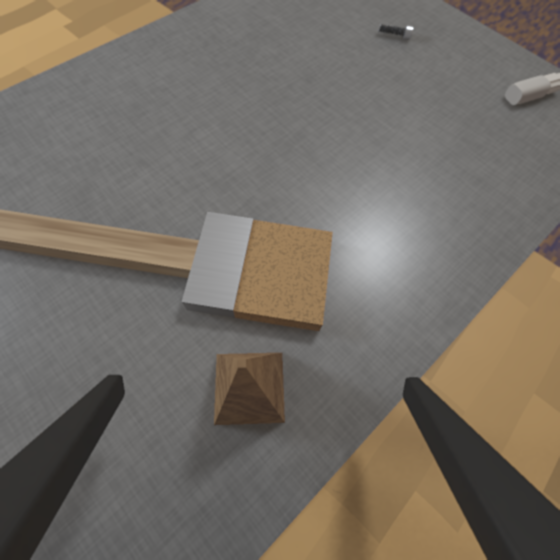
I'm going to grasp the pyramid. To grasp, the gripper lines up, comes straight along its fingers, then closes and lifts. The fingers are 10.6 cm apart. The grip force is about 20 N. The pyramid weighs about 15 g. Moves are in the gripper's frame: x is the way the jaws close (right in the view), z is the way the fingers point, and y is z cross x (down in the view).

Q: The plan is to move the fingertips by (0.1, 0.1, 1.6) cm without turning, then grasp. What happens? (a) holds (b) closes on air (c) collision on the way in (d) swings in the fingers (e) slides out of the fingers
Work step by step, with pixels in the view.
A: Open fingertips: (141, 362) and (391, 364)
Their height above the table: 2.8 cm
Way in: clear.
The fingers overlap it by 2.2 cm from their tips.
Width at the pads: 2.0 cm
Once gripped, the pads press on it about 15° from head-on.
Weight: about 15 g
Center of mass: (248, 382)
The pads can hold that.
Answer: a

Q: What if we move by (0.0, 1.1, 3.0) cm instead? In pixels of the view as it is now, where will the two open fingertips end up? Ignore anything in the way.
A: (152, 362) and (377, 364)

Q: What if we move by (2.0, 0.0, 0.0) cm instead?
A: (179, 384) and (456, 387)

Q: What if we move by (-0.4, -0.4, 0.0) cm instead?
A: (112, 376) and (395, 379)

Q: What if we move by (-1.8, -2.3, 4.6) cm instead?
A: (117, 280) and (341, 284)

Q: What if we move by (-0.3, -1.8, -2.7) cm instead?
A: (69, 390) and (437, 393)

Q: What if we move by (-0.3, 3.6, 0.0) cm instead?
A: (127, 457) and (382, 457)
